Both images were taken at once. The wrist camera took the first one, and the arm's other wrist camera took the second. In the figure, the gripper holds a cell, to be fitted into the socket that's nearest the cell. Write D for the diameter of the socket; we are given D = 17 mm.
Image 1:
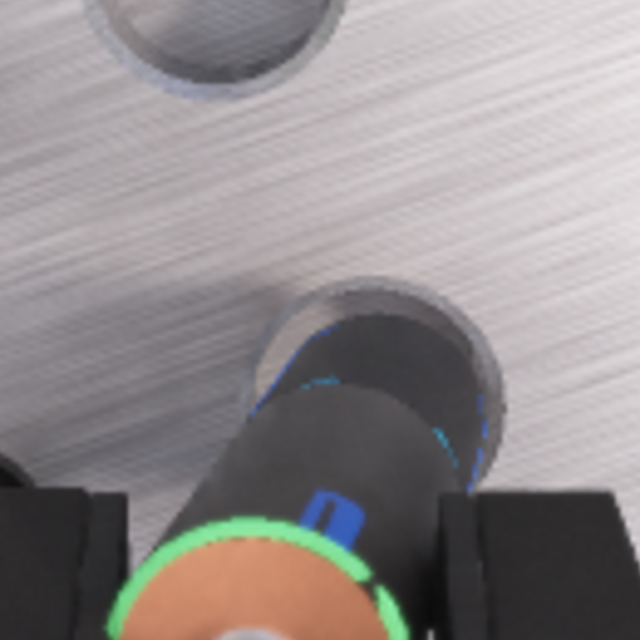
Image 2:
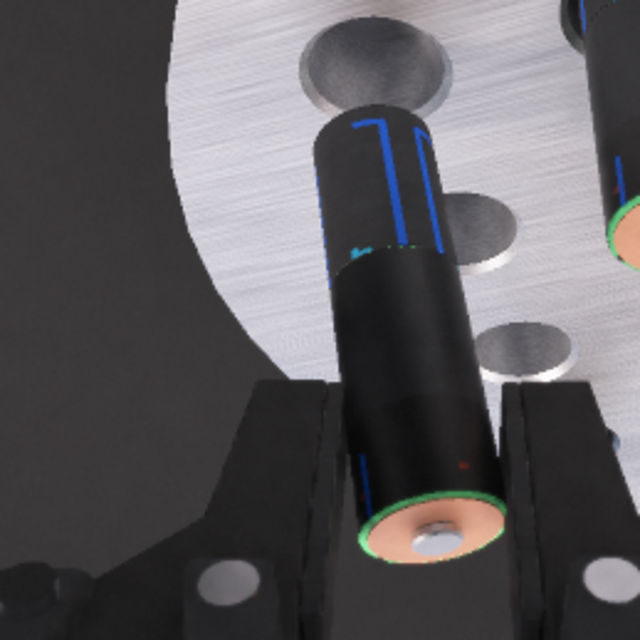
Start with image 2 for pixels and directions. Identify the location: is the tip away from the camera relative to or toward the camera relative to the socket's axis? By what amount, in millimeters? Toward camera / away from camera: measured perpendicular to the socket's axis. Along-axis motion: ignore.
away, 1.8 mm
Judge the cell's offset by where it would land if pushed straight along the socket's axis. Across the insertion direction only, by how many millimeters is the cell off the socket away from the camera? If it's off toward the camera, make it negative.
+1.8 mm
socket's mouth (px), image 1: [371, 409]
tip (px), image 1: [379, 417]
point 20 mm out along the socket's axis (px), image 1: [383, 481]
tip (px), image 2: [372, 145]
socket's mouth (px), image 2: [376, 75]
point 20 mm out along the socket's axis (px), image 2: [370, 197]
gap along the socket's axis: 10.2 mm
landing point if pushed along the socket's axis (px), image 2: [375, 85]
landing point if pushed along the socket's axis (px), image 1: [374, 384]
